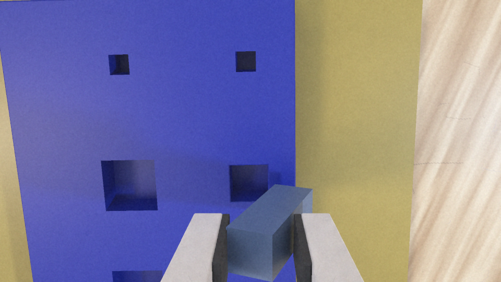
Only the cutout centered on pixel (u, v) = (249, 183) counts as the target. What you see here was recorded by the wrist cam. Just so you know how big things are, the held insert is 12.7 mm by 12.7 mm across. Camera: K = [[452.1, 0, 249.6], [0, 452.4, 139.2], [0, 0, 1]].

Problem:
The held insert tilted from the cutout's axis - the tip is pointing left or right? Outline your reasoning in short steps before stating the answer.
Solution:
Tip at [293, 204]
30 mm back along its center line: [258, 243]
If it were straight, that would be at [301, 246]
The difference has a component of 42.8 px left
At about 3.82 px/mm, that's 42.8 / 3.82 = 11.2 mm
Its rear end leans asin(11.2 / 30) = 22° that way, so its tip points right
=> Right

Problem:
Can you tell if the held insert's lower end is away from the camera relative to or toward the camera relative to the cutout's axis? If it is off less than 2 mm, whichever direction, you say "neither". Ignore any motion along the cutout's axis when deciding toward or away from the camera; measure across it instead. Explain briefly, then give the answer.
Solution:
Tip at [293, 204], cutout at [249, 183]
Gap along the axis ≈ 8.9 mm
Pushed straight in, it lands at [291, 195]
Its miss has a component of 14.3 px away from the camera
Scale that way ≈ 2.78 px/mm
Offset = 14.3 / 2.78 = 5.1 mm
=> Away
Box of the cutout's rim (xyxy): [229, 164, 268, 202]
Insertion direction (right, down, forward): [0.02, -0.22, 0.98]
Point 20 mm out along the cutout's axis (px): [247, 204]
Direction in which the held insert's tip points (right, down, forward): [0.40, -0.21, 0.89]
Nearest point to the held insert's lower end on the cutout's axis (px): [248, 192]
